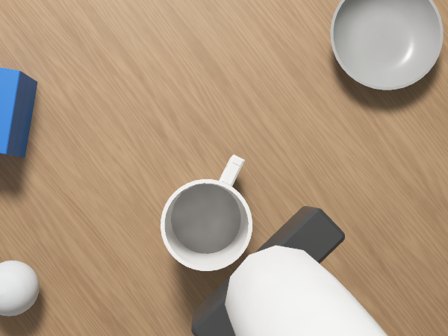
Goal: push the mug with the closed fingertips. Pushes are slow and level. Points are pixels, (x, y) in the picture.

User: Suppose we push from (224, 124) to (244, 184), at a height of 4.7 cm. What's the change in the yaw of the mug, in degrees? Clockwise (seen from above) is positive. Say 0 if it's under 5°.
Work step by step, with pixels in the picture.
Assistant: In the picture, it goes mostly down.
The center of mass is at (208, 215).
The push's line passes right of the center of mass.
Pushing down, right of the center of mass, turns it clockwise.
Answer: 31
